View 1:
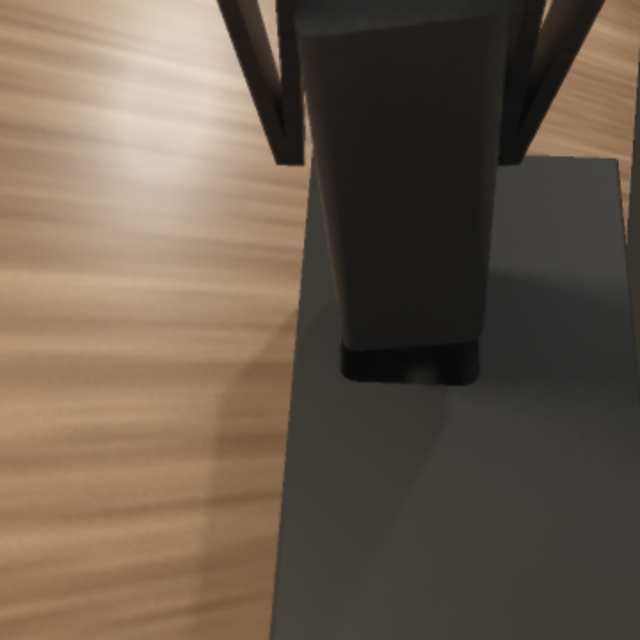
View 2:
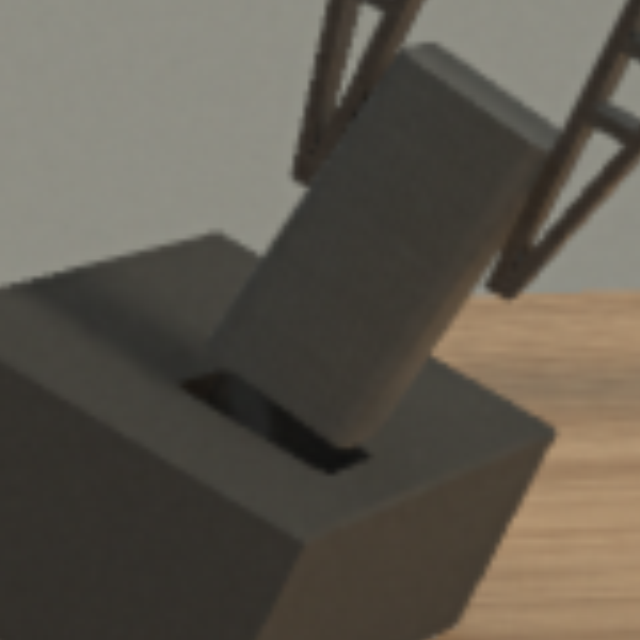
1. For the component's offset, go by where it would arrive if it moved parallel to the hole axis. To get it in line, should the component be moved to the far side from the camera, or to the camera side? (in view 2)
To the far side from the camera, 2.2 mm.
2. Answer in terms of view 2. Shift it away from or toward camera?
Away
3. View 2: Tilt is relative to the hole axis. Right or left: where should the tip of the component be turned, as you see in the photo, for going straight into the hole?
right
